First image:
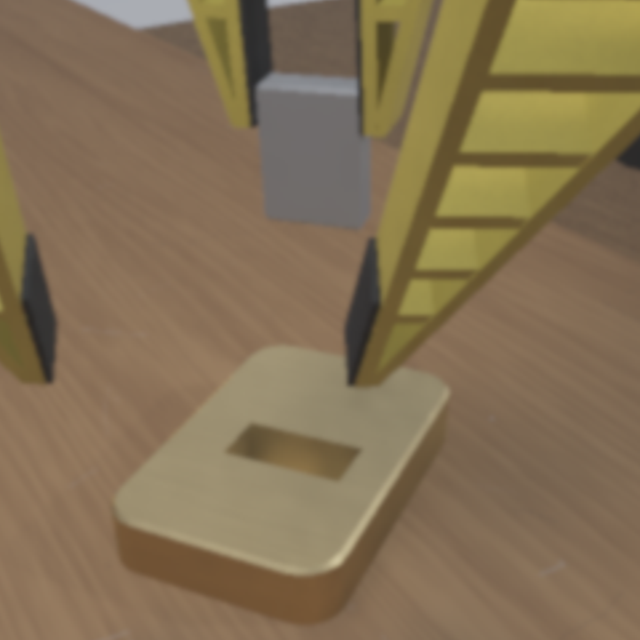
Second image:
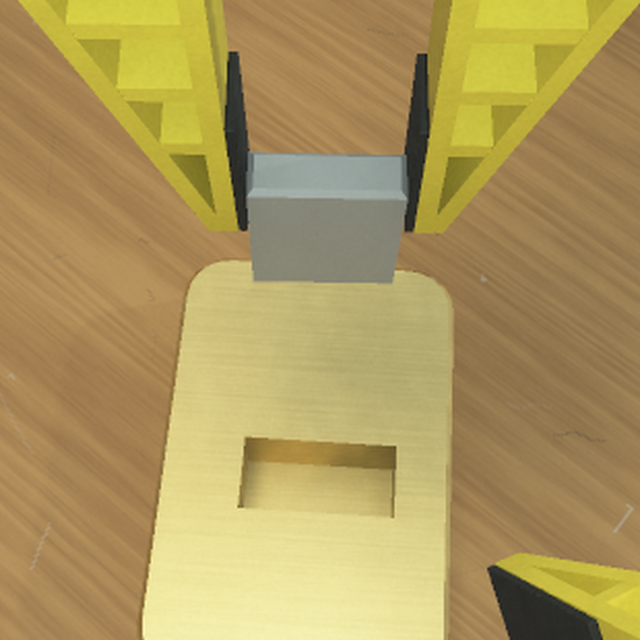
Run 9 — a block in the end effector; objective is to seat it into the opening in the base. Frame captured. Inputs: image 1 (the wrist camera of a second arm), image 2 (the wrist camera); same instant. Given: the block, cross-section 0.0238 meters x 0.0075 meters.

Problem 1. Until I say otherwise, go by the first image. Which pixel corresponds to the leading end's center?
(317, 219)
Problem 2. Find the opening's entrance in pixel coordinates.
(292, 450)
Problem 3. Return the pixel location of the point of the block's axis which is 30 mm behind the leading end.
(313, 95)
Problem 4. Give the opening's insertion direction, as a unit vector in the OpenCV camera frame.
[0.07, 0.84, 0.54]
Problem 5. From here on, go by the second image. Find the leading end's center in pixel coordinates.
(323, 264)
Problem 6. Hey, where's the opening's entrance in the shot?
(318, 476)
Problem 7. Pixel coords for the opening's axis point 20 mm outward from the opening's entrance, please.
(318, 440)
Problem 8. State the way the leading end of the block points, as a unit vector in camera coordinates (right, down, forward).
[-0.03, 0.40, 0.92]
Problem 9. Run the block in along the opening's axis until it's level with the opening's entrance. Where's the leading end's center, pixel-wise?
(321, 393)
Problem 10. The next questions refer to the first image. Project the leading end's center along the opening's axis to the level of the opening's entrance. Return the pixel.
(319, 413)
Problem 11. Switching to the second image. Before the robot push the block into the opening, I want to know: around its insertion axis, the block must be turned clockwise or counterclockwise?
Clockwise
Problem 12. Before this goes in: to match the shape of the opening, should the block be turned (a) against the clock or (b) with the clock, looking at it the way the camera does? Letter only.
b
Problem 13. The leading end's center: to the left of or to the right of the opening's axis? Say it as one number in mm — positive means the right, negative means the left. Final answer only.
0.3
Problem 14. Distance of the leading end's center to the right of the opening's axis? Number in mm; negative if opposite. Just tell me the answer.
0.3
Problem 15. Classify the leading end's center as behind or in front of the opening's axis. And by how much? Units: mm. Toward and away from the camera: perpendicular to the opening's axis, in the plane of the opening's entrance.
behind, 18.6 mm
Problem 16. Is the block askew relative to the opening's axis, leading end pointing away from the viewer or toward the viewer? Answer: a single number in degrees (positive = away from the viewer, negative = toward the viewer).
6
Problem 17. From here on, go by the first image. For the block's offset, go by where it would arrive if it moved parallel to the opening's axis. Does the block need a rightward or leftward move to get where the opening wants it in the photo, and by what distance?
Leftward, 7.1 mm
